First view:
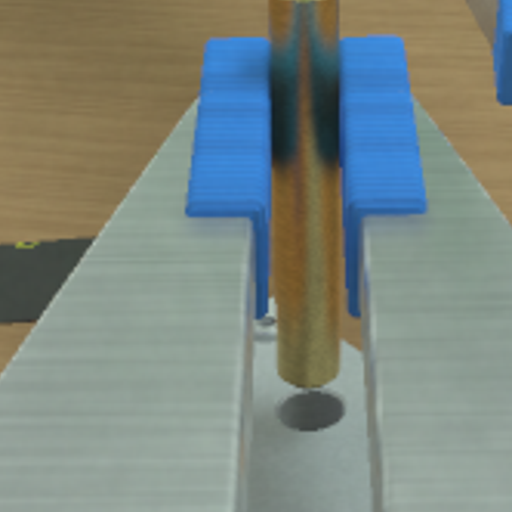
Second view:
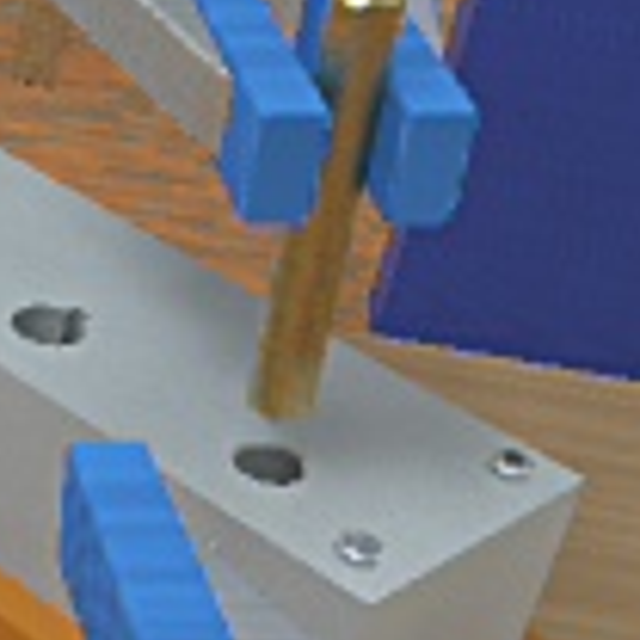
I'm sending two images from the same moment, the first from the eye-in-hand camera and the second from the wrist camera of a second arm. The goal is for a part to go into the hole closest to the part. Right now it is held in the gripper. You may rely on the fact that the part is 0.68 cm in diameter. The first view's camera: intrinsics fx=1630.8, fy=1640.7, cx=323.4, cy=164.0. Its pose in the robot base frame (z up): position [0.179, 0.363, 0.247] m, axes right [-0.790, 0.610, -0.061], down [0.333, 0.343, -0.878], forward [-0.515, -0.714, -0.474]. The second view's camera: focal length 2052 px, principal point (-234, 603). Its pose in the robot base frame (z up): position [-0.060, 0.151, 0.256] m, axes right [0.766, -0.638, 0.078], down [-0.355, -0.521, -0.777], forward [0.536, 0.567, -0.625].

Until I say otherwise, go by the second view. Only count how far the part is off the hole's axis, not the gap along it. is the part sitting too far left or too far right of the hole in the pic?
too far left
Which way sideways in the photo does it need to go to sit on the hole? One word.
right
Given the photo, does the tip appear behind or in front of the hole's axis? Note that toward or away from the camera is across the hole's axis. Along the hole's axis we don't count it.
Behind
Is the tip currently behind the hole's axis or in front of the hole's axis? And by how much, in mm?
1.4 mm behind
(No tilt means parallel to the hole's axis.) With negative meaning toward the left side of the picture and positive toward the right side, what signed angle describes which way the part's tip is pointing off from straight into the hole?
+3°
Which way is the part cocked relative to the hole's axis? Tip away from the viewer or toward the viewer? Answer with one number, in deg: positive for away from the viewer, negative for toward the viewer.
+2
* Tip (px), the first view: (308, 374)
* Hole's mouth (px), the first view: (311, 408)
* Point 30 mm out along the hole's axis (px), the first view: (291, 164)
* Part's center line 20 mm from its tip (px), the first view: (306, 210)
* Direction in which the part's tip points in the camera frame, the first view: [0.01, 0.88, 0.47]
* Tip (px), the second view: (278, 408)
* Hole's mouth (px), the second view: (269, 462)
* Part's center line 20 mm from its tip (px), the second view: (316, 233)
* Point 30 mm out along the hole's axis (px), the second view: (344, 198)
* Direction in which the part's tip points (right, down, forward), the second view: [-0.02, 0.77, 0.63]
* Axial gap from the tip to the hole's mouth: 5.6 mm
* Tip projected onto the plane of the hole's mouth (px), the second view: (265, 453)
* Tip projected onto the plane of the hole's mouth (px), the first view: (311, 417)
